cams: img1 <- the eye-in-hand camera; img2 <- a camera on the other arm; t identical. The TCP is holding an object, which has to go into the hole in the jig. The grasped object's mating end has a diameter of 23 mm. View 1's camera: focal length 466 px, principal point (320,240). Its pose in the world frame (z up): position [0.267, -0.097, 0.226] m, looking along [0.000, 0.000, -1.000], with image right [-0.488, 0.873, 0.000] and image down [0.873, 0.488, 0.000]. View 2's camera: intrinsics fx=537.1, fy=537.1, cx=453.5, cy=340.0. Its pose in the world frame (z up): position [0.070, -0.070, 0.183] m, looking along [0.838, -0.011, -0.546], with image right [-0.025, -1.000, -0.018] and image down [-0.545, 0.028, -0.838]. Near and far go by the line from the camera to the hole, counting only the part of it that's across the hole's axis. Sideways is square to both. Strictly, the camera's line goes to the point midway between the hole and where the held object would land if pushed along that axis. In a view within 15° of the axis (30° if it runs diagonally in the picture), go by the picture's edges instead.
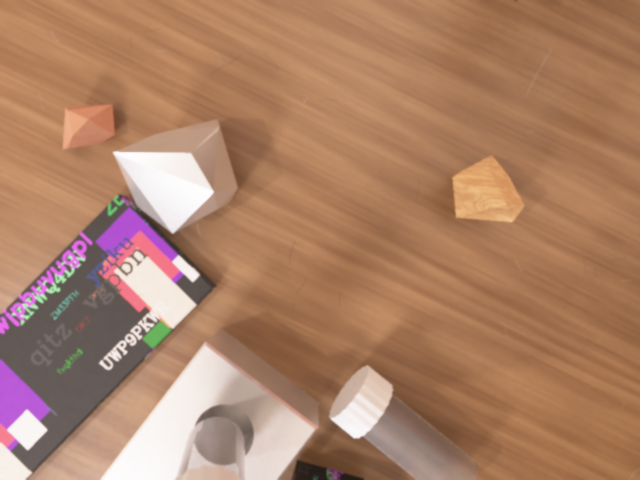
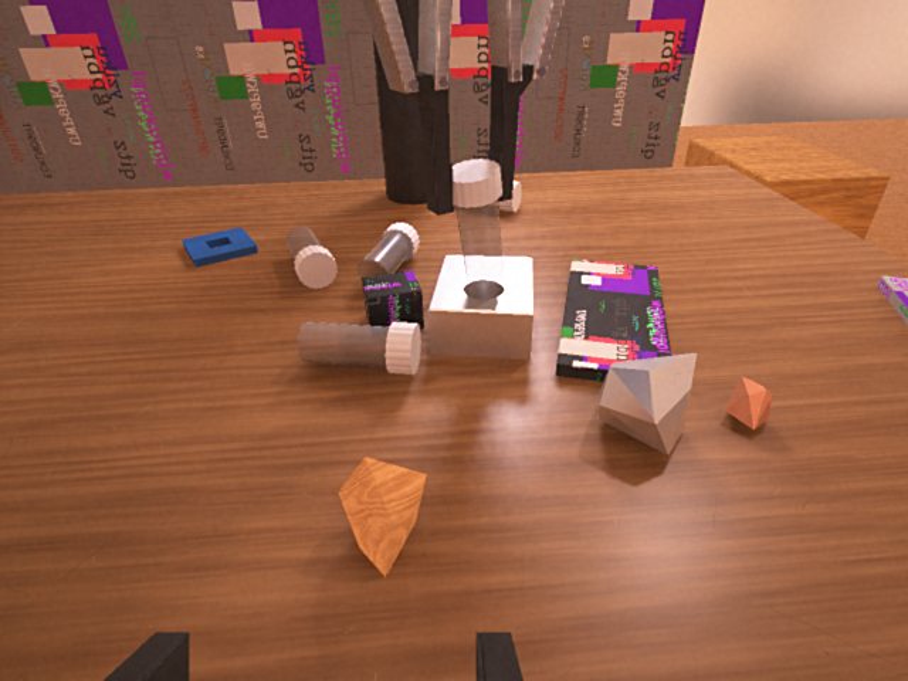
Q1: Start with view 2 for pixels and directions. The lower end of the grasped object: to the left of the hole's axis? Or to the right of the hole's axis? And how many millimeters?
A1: right, 0.8 mm

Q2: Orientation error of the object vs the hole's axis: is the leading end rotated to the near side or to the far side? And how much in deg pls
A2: far side, 8 deg

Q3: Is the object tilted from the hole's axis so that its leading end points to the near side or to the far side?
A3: far side

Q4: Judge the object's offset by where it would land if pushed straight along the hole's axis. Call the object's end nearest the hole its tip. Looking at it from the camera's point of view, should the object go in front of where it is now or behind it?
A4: front

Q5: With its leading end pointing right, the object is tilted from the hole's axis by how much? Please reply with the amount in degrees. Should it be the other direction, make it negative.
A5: +7

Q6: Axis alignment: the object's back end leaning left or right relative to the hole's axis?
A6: left

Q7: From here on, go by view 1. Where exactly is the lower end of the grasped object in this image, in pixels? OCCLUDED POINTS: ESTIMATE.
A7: (215,445)

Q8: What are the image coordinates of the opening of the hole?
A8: (223,434)

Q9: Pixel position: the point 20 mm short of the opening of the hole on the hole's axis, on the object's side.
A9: (212,457)

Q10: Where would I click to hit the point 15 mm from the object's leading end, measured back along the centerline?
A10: (213,461)

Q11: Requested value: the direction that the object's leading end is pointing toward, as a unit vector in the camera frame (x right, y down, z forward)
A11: [-0.17, 0.04, 0.98]

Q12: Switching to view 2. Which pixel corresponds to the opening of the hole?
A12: (483,289)

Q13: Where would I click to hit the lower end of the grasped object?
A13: (485,276)

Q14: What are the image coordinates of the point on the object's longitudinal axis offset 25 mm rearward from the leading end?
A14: (480,239)

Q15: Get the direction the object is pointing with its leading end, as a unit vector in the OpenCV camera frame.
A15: [0.14, 0.76, 0.64]

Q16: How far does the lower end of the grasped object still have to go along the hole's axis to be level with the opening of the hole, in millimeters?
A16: 8.0 mm

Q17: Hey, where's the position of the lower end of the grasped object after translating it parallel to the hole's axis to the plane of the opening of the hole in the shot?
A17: (485,288)

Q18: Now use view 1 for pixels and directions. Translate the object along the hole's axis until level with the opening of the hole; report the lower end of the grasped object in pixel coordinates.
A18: (219,436)

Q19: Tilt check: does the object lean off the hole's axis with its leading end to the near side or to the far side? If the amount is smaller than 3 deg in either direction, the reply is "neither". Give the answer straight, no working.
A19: far side

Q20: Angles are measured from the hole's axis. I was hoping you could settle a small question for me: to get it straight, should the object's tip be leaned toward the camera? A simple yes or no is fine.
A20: Yes
